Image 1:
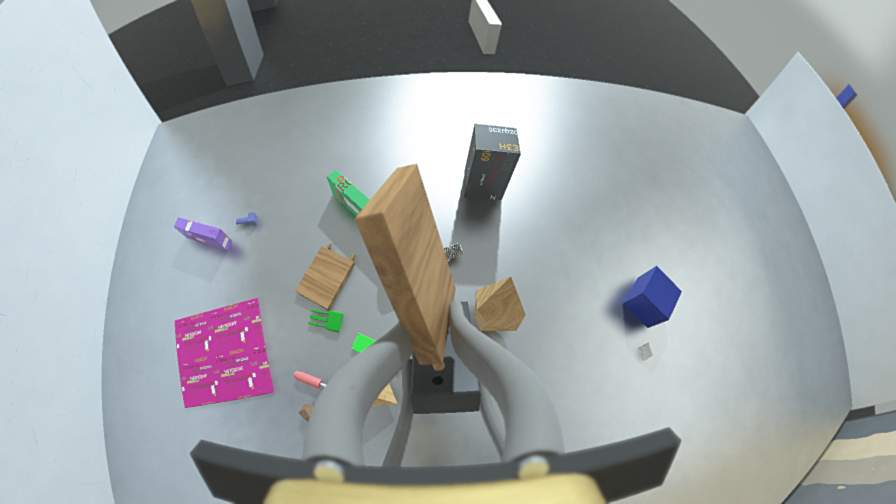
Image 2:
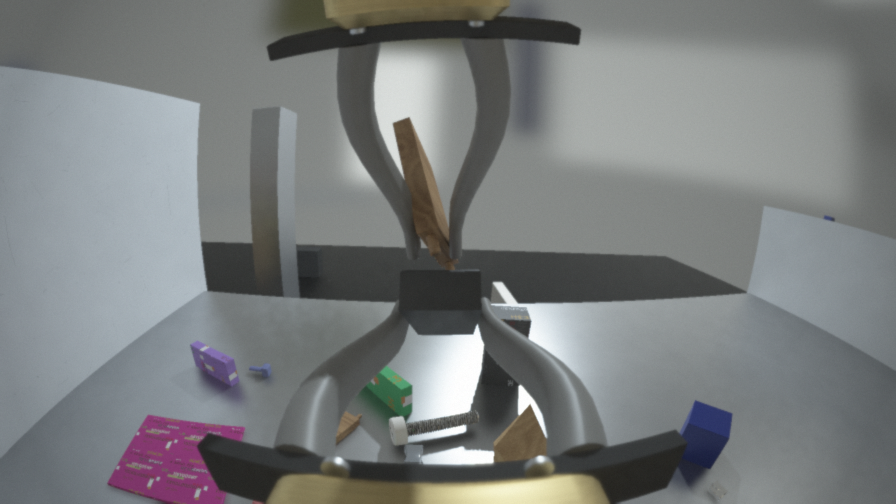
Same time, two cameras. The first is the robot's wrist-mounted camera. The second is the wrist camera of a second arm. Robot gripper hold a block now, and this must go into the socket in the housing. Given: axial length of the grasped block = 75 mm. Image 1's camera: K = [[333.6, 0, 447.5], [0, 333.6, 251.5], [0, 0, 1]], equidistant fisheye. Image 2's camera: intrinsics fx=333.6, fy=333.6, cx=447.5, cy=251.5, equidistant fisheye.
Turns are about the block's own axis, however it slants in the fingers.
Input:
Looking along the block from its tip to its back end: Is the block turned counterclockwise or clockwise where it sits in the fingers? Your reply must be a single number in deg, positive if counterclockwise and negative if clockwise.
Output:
10
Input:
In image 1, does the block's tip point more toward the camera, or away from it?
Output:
Away
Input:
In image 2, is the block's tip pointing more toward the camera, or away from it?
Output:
Toward
